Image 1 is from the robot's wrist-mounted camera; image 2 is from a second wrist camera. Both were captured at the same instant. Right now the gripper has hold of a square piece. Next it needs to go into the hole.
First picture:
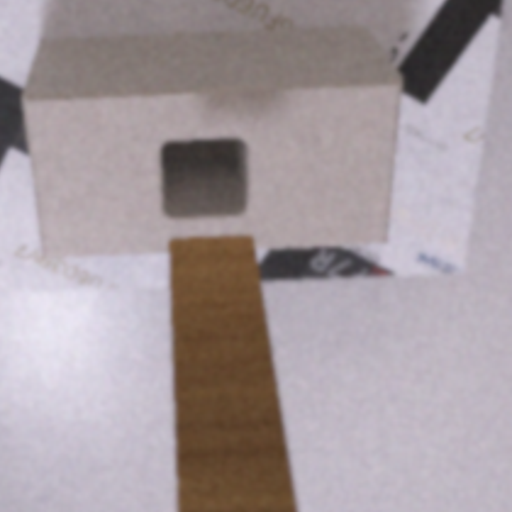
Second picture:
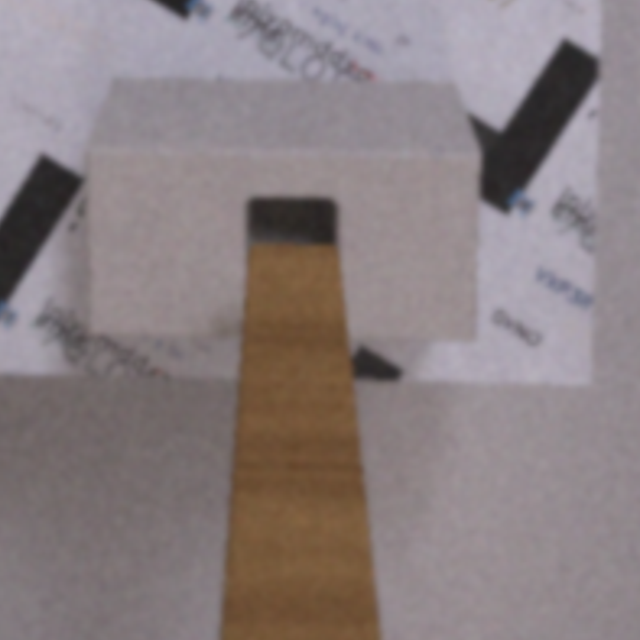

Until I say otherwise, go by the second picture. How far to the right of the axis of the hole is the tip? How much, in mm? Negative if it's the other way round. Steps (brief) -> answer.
Tip at x=293, y=291, hole at x=291, y=242
Gap along the axis ≈ 21.5 mm
Pushed straight in, it lands at x=293, y=214
Its miss has a component of 1.8 px to the right
Scale that way ≈ 6.5 px/mm
Offset = 1.8 / 6.5 = 0.3 mm
So: 0.3
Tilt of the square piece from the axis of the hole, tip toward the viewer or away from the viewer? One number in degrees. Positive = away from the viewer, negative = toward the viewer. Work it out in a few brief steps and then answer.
If it were straight, the square piece would be seen about 30° from end-on
It's seen about 24° from end-on
Its tail end leans 30 - 24 = 6° toward the viewer, so its tip points away from the viewer
So: 6
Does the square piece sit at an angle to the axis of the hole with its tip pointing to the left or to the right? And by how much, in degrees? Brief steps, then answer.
Tip at x=293, y=291
50 mm back along its center line: x=297, y=526
If it were straight, that would be at x=293, y=580
The difference has a component of 3.9 px to the right
At about 10.55 px/mm, that's 3.9 / 10.55 = 0.4 mm
Its tail end leans asin(0.4 / 50) = 0° that way
So: 0 deg
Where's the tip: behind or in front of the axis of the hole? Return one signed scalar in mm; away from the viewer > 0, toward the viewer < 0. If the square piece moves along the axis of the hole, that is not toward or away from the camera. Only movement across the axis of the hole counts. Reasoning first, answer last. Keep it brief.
The second picture: tip at x=293, y=291, hole at x=291, y=242
The first picture: tip at x=211, y=270, hole at x=204, y=179
Let g be the gap along the axis, d the offset away from the second picture's camera, and s the offset to the right in the second picture
s ≈ 0.3 mm
In the second picture it looks 6.1 mm out along the axis: 0.47 g + 0.88 d = 6.1
In the first picture it looks 13.6 mm out along the axis: 0.44 g - 0.89 d - 0.08 s = 13.6
Solving: g = 21.6 mm, d = -4.6 mm
So: -4.6
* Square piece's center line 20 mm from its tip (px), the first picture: x=220, y=363
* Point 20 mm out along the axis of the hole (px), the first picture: x=212, y=238
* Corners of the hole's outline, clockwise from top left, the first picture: x=160, y=141, x=247, y=138, x=247, y=214, x=163, y=218
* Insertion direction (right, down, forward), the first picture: [-0.02, -0.50, 0.86]
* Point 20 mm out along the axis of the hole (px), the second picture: x=291, y=316
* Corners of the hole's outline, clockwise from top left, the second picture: x=245, y=197, x=338, y=198, x=337, y=287, x=245, y=286
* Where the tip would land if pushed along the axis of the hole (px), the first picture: x=203, y=203
